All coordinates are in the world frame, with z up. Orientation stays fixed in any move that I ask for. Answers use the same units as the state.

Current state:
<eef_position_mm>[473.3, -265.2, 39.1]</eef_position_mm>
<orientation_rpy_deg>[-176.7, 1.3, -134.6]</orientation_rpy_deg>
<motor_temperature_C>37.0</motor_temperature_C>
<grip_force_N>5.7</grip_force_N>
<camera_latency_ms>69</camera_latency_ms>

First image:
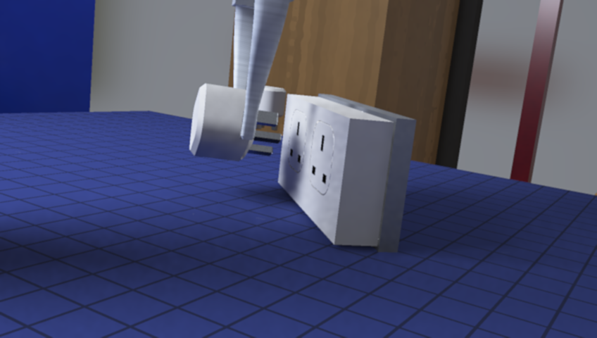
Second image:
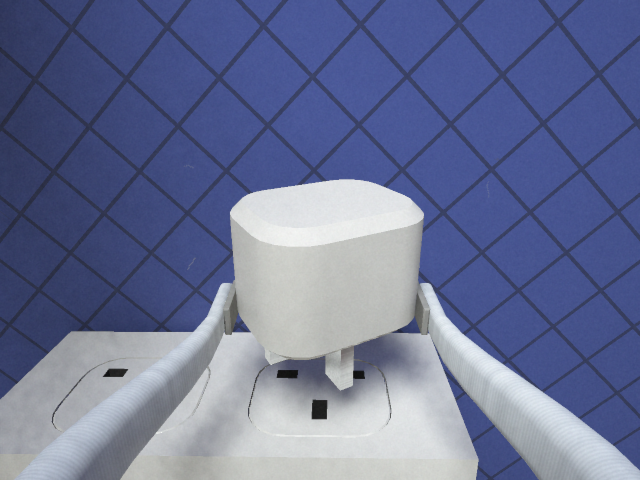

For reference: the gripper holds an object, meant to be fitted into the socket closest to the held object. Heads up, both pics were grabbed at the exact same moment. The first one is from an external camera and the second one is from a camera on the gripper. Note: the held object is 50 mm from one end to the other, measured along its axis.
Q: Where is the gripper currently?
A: [473.3, -265.2, 39.1]
